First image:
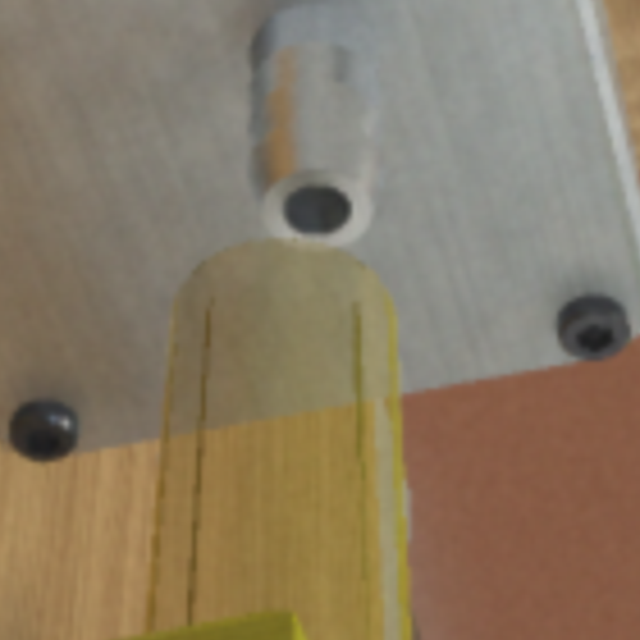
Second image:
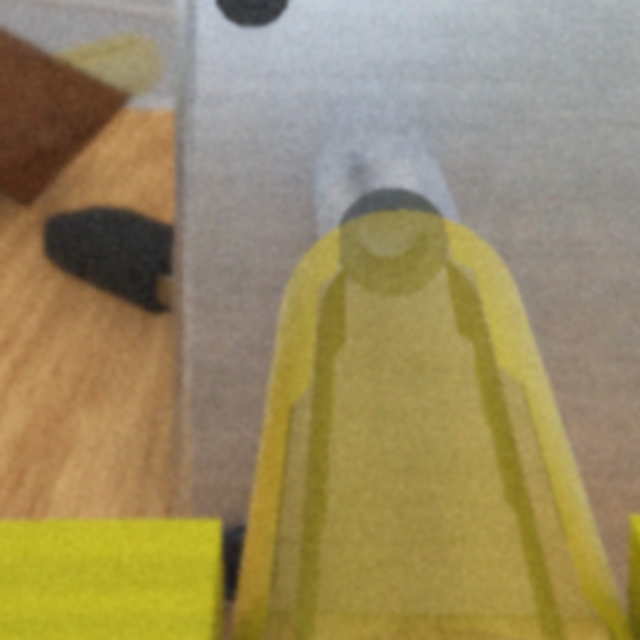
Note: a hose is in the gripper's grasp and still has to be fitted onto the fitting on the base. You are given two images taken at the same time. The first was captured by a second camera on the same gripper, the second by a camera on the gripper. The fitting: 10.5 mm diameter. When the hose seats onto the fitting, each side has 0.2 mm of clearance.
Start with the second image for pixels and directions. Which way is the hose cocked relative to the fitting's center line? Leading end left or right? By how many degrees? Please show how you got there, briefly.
Leading end at (401, 326)
30 mm back along its center line: (421, 565)
If it were straight, that would be at (454, 562)
The difference has a component of 33.1 px left
At about 22.28 px/mm, that's 33.1 / 22.28 = 1.5 mm
Its tail end leans asin(1.5 / 30) = 3° that way, so its leading end points right
Answer: right, 3°

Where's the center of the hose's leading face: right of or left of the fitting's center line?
left

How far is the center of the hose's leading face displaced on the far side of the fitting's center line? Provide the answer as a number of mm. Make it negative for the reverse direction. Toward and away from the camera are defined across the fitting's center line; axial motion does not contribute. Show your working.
The second image: leading end at (401, 326), fitting at (392, 242)
The first image: leading end at (283, 322), fitting at (317, 210)
Let g be the gap along the axis, d the offset away from the second image's camera, and s the offset to the right in the second image
s ≈ -0.7 mm
In the second image it looks 5.4 mm out along the axis: 0.3 g + 0.95 d + 0.01 s = 5.4
In the first image it looks 7.5 mm out along the axis: 0.7 g + 0.34 d + 0.63 s = 7.5
Solving: g = 10.1 mm, d = 2.5 mm
Answer: 2.5
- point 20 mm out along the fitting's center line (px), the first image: (322, 430)
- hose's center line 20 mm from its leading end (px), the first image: (278, 561)
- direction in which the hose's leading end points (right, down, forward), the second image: [0.05, -0.15, 0.99]
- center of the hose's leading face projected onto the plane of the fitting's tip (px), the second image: (389, 277)
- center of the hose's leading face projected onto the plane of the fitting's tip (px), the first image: (283, 216)

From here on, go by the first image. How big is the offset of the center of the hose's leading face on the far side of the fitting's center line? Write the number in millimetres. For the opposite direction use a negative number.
0.5
